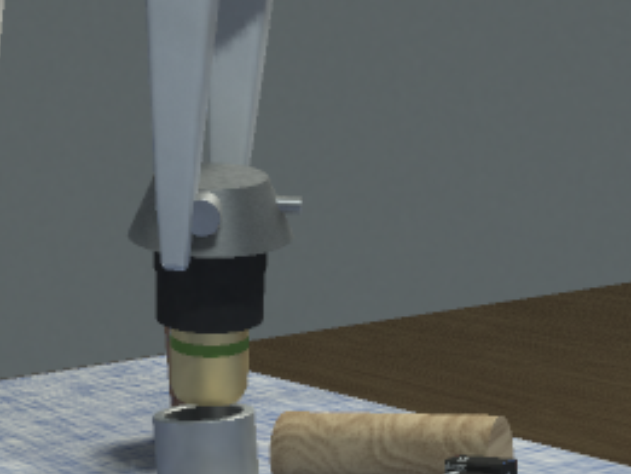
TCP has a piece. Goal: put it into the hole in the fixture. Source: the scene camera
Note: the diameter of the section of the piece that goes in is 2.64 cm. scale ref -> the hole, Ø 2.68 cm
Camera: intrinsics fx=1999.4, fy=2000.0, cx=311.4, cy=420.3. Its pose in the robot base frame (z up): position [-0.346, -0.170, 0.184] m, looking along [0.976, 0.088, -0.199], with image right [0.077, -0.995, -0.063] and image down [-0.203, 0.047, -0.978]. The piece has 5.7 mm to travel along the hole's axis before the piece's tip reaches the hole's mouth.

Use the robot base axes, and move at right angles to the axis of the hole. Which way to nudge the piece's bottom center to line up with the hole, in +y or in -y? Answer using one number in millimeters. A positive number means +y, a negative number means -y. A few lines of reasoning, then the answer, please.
Move right ≈ -2.4 mm, along [0.14, -0.99, 0.00]
Move away from the camera ≈ 0.4 mm, along [0.99, 0.14, 0.00]
y: -2.4 × -0.99 + 0.4 × 0.14 = 2.4 mm
Answer: 2.4
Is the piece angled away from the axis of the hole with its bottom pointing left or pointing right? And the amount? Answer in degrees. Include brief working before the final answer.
Bottom at [209, 395]
50 mm back along its center line: [210, 253]
If it were straight, that would be at [198, 248]
The difference has a component of 11.8 px right
At about 3.01 px/mm, that's 11.8 / 3.01 = 3.9 mm
Its rear end leans asin(3.9 / 50) = 4° that way, so its bottom points left
Answer: left, 4 degrees
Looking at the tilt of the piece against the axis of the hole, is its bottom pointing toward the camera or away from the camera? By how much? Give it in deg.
away, 9 degrees
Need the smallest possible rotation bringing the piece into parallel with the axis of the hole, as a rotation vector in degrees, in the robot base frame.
[-6, 8, 0]
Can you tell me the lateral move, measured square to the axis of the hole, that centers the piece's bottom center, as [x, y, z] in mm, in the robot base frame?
[0.1, 2.4, 0.0]
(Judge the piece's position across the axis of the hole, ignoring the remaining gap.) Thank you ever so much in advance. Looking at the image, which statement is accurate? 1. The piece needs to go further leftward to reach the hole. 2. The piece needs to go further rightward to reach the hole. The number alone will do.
1
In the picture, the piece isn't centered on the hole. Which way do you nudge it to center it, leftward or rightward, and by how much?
Leftward, 2.4 mm
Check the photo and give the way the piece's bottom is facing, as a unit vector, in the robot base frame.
[0.15, 0.10, -0.98]
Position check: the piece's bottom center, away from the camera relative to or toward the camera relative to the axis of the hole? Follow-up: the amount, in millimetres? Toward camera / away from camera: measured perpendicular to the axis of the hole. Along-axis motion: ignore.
Can't tell exactly from this view: somewhere between 7.0 mm toward and 12.0 mm away. A closer look or another angle would help.
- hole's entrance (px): [203, 412]
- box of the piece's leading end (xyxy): [176, 384, 241, 406]
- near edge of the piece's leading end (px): [209, 406]
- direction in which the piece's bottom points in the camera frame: [-0.03, 0.94, 0.35]
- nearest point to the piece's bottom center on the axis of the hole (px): [202, 395]
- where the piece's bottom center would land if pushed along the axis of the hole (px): [210, 411]
